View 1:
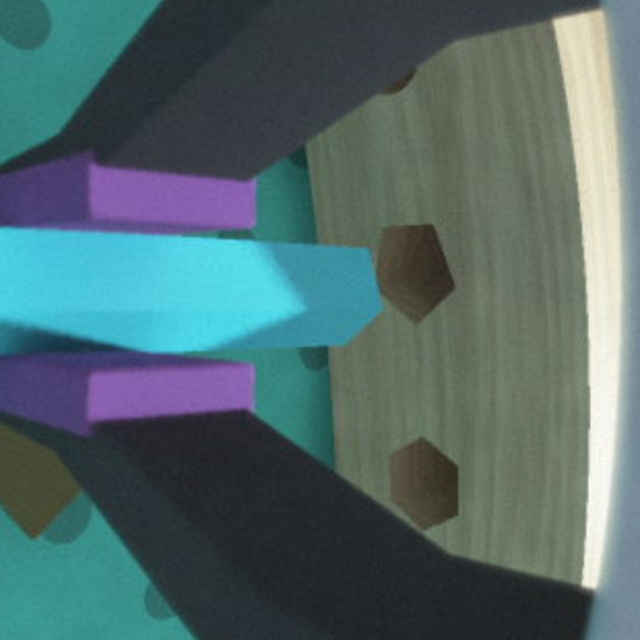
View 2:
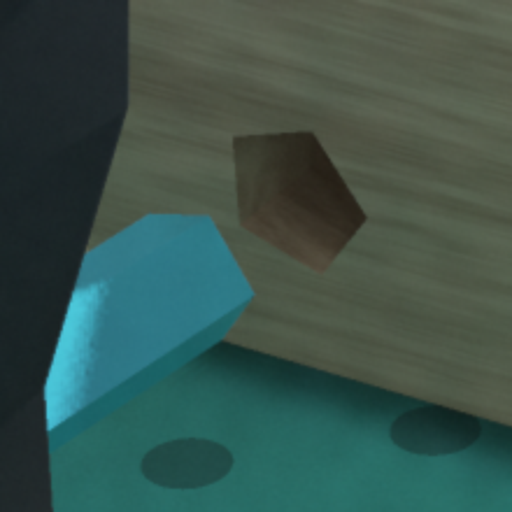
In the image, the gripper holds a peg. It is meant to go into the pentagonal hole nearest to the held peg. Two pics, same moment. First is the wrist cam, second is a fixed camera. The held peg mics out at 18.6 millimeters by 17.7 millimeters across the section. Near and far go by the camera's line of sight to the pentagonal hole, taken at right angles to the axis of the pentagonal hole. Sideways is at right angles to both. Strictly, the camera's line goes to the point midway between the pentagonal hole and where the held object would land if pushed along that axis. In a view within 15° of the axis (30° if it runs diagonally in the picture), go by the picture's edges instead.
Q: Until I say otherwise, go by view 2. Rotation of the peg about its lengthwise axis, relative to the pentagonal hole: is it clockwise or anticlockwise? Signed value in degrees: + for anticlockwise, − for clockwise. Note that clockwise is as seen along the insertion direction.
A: 0
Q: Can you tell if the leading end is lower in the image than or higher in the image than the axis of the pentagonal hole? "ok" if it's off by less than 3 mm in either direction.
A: ok
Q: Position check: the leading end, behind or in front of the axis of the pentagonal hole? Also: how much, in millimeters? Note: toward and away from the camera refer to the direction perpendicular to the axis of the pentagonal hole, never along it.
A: in front, 1.8 mm
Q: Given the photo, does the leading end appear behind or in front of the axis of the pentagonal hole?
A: in front
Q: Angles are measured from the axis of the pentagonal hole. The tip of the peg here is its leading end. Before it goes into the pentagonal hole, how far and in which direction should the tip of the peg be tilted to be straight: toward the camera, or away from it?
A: 8° away from the camera
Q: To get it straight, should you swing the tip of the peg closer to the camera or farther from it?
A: farther
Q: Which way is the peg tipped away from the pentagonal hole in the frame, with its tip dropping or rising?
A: dropping
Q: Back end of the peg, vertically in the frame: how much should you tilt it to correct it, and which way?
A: 5°, down
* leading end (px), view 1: [345, 292]
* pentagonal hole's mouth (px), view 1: [411, 270]
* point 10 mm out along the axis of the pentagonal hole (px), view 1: [382, 277]
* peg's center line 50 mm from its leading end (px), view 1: [120, 289]
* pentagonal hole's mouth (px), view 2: [294, 197]
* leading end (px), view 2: [198, 270]
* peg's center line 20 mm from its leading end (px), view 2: [90, 340]
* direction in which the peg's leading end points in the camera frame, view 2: [0.63, -0.51, 0.58]
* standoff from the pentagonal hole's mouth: 23.9 mm
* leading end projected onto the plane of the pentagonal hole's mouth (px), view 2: [299, 188]
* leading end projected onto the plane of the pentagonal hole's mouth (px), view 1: [418, 274]
